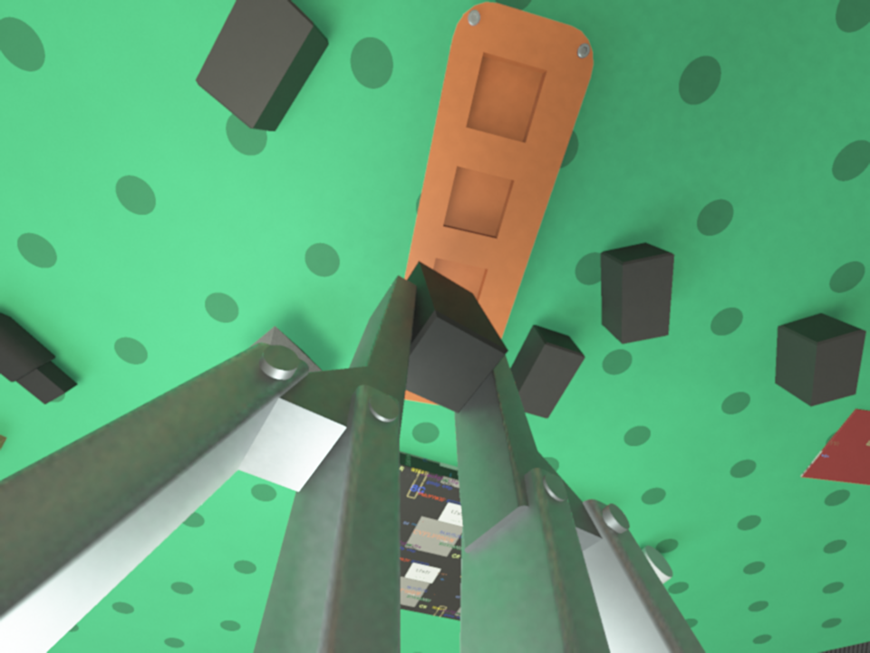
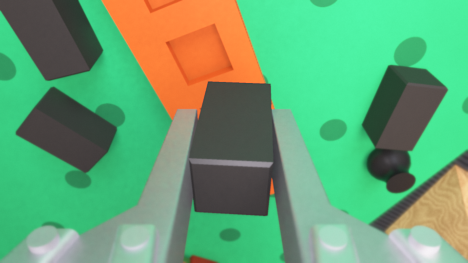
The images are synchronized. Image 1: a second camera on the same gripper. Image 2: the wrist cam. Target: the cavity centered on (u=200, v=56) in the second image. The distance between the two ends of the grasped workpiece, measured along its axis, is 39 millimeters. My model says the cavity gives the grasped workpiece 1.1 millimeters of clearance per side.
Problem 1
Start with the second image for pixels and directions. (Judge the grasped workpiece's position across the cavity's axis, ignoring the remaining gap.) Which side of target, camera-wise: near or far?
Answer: Far.
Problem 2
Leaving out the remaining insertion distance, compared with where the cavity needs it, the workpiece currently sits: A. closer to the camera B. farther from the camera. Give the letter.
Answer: B
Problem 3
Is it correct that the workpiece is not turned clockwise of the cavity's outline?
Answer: No
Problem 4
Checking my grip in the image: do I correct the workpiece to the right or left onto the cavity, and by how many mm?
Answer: Left, 15 mm
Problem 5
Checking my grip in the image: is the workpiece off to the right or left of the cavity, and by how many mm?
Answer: Right, 15 mm
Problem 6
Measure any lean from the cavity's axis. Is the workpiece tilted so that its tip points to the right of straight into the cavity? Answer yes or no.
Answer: yes
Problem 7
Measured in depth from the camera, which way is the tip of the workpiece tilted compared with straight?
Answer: Toward the camera
